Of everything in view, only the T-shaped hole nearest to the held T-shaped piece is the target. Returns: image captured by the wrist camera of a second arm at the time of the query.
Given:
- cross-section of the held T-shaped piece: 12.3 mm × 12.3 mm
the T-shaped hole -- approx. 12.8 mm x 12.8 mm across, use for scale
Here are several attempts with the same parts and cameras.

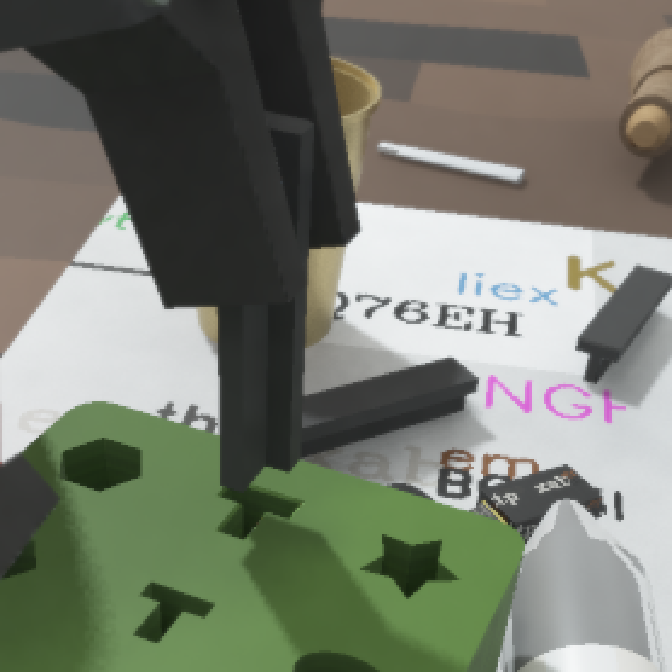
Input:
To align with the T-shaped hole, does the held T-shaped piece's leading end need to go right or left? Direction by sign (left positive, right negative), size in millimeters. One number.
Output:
0

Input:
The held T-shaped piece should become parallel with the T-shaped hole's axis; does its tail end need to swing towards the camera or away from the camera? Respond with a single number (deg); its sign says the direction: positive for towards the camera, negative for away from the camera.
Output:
0
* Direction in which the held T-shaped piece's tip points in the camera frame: [-0.05, 0.73, 0.69]

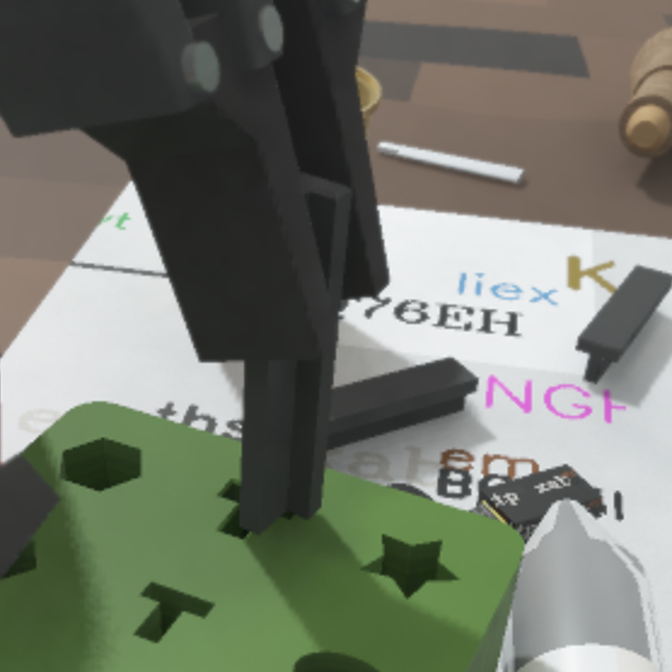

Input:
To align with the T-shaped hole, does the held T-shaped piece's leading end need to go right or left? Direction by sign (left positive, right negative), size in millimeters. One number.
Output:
+3

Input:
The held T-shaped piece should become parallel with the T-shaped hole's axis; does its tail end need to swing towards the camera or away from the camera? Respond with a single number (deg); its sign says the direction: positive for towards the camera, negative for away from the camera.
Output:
+1
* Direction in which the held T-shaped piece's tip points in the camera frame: [-0.08, 0.74, 0.67]
